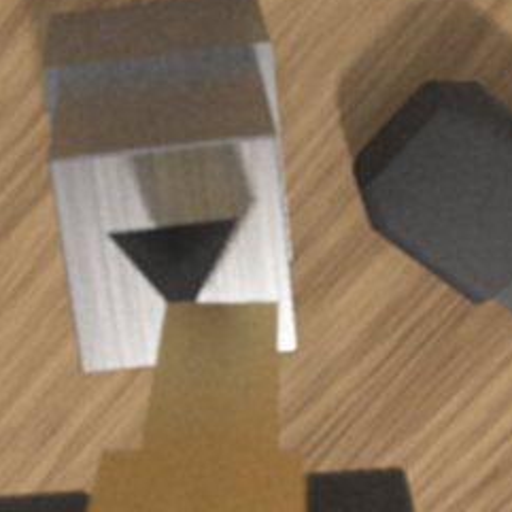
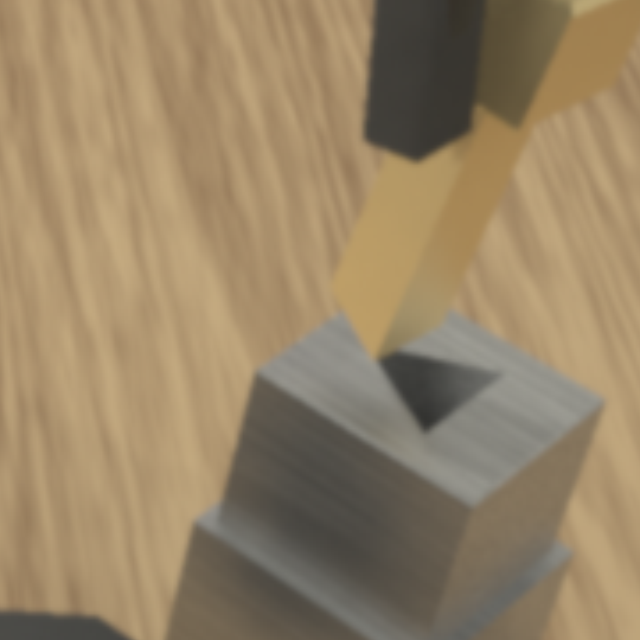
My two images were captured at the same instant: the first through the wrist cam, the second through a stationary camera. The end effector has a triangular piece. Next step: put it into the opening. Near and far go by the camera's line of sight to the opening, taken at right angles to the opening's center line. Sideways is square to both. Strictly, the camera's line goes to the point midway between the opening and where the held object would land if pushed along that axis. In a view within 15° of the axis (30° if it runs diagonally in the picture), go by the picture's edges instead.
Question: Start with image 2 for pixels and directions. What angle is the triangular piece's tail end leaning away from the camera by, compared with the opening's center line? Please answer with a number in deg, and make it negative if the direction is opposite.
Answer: 4

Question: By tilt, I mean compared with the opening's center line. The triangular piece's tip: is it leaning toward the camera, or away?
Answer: toward

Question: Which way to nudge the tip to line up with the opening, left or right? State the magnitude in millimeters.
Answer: 7 mm right

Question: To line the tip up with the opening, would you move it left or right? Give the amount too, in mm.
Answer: 7 mm right

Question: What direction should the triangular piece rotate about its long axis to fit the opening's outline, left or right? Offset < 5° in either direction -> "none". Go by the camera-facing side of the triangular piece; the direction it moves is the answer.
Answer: none

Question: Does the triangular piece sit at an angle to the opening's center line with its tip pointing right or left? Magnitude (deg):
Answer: 6° left

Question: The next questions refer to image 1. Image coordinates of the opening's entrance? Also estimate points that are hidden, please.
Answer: (176, 259)

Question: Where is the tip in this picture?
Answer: (223, 330)

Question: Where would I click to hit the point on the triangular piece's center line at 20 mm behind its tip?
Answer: (215, 430)

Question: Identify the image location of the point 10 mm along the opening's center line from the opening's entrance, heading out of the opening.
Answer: (179, 304)

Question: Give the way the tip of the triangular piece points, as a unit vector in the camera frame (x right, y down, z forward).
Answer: [0.10, -0.27, 0.96]

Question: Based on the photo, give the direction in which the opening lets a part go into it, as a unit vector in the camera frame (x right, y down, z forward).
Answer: [-0.02, -0.33, 0.94]

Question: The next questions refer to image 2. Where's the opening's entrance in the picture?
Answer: (431, 383)

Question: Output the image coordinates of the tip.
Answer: (381, 324)

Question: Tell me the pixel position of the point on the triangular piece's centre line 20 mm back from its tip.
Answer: (443, 185)

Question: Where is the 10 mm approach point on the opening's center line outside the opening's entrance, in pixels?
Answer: (451, 317)

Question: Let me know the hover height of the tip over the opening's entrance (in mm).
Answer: 8

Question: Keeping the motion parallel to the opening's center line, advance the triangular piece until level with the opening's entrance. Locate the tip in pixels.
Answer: (366, 375)

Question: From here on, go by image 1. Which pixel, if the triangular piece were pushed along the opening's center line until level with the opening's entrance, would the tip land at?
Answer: (219, 295)

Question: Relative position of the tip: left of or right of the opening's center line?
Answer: Right

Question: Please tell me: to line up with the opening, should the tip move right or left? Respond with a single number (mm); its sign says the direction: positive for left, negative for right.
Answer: 5
